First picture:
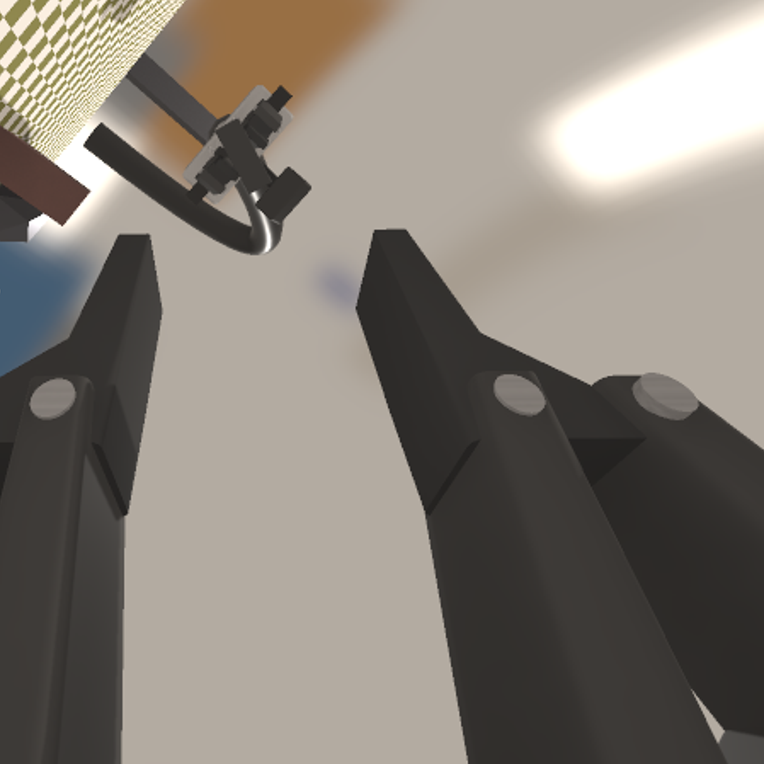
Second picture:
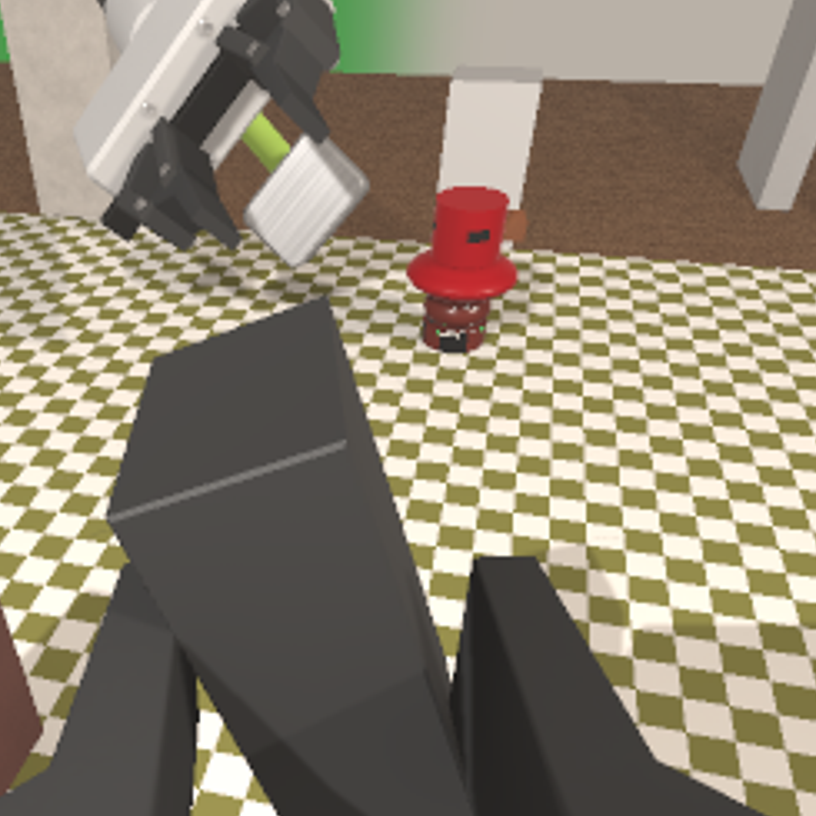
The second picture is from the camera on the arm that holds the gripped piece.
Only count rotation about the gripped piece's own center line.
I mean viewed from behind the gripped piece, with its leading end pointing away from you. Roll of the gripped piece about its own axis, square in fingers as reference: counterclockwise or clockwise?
Counterclockwise

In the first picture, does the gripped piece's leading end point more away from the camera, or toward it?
Toward

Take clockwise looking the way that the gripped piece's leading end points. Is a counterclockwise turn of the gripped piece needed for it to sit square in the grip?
No
